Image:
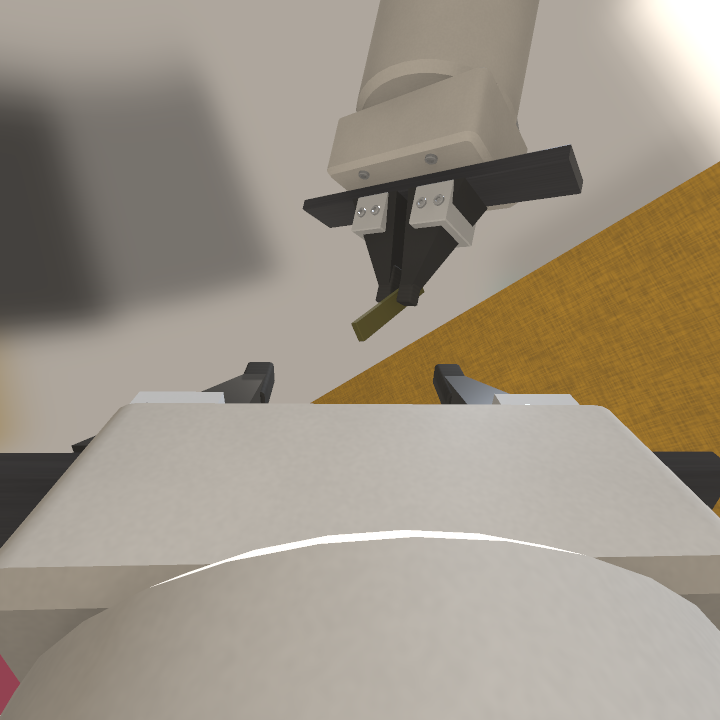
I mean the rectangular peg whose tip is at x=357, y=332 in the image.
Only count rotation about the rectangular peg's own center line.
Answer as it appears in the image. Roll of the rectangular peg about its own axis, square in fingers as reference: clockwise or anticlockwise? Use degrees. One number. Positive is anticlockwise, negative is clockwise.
+11
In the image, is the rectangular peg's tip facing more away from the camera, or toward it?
toward
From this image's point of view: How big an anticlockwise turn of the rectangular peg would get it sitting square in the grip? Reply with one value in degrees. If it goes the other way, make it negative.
-11
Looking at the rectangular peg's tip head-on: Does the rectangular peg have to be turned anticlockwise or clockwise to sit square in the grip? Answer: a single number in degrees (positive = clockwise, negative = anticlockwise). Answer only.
+11
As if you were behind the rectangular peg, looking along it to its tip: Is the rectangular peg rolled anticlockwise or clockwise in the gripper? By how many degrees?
clockwise, 11 deg
